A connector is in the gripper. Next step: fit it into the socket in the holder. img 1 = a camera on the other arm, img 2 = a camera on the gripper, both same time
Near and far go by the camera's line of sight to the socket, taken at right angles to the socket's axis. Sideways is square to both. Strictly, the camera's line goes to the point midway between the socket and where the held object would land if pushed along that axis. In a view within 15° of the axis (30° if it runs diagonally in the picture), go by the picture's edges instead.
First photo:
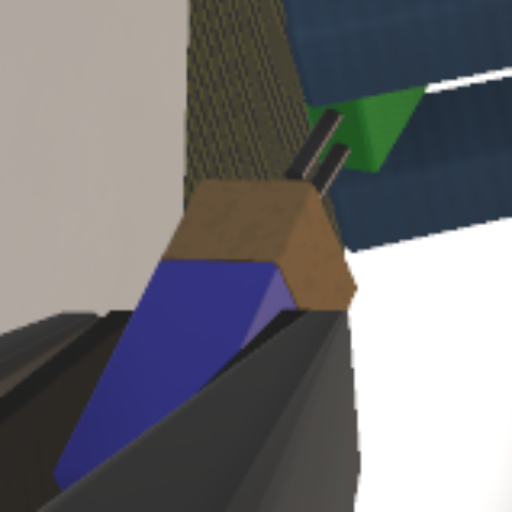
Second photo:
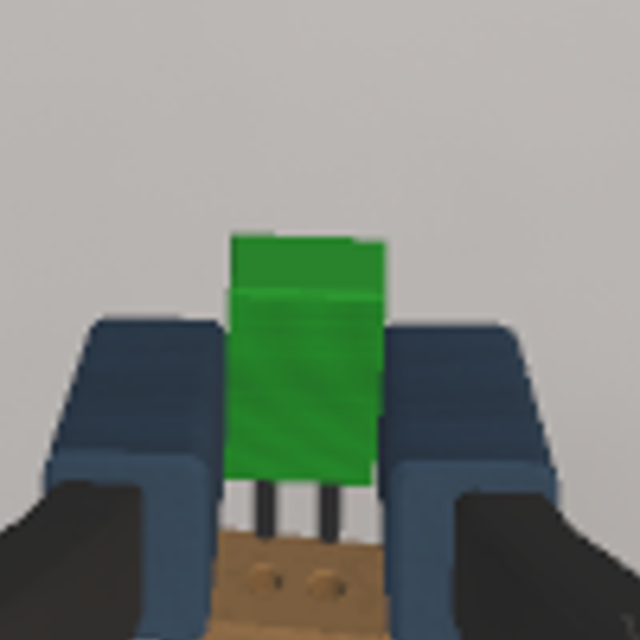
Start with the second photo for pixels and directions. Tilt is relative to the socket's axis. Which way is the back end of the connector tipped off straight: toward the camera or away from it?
The back end is tipped toward the camera.
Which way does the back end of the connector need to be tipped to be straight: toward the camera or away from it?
The back end needs to be tipped away from the camera.
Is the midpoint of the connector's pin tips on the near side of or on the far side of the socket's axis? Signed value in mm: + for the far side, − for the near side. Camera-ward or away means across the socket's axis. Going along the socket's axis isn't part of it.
0
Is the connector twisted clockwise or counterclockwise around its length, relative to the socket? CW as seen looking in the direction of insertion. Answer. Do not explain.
Counterclockwise
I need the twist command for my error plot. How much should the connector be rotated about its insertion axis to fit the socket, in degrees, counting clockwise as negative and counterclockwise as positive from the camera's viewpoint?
-6°
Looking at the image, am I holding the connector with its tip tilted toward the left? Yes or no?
Yes
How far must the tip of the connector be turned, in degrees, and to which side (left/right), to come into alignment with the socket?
2 degrees, right
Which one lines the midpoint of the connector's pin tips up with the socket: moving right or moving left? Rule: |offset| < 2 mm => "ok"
ok
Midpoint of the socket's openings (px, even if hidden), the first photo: (282, 232)
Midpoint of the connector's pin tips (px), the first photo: (298, 193)
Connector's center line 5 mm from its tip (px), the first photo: (329, 144)
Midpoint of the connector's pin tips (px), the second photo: (296, 532)
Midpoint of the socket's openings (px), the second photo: (296, 581)
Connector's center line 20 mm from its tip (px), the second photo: (307, 272)
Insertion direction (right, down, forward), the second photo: [0.03, 0.87, 0.50]
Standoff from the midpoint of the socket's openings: 4 mm
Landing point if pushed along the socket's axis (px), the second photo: (296, 580)
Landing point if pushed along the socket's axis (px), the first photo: (281, 232)
